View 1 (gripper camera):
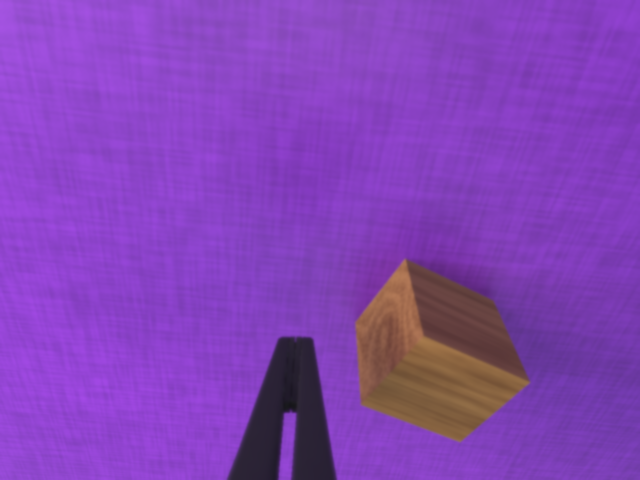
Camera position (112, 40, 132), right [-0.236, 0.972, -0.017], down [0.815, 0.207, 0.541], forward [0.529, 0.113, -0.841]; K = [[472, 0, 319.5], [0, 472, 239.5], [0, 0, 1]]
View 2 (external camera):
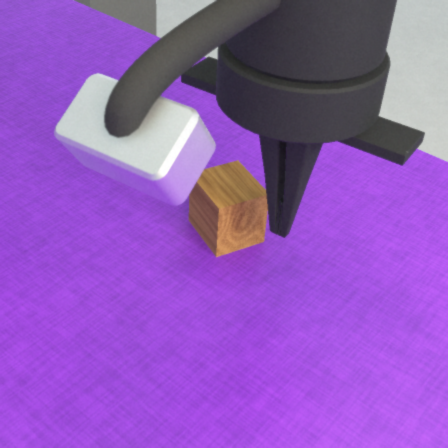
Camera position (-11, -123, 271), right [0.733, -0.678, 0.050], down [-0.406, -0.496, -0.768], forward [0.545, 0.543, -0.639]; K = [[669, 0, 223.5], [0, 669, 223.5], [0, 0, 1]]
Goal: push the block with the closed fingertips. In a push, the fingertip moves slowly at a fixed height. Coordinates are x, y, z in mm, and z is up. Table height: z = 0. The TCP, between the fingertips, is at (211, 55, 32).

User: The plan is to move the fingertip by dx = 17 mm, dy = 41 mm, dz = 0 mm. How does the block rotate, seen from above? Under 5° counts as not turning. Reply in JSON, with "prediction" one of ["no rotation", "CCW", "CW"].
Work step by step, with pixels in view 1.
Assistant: The push goes from (296, 341) to (411, 401).
In view 1, it goes mostly right.
The center of mass is at (432, 348). Projected to the push's height, it's at (440, 380).
The push's line passes below the center of mass.
Pushing right, below the center of mass, turns it counterclockwise.
Answer: {"prediction": "CCW"}

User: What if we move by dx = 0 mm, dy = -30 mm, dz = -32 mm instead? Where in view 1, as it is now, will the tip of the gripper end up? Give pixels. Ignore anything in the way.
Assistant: (216, 257)

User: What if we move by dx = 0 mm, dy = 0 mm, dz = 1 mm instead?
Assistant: (295, 344)

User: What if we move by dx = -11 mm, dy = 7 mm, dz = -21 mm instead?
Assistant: (329, 272)

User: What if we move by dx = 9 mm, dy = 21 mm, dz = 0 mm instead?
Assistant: (357, 374)

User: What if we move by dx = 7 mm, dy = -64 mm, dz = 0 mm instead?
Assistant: (70, 317)

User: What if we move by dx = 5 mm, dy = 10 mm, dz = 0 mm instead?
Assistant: (326, 358)
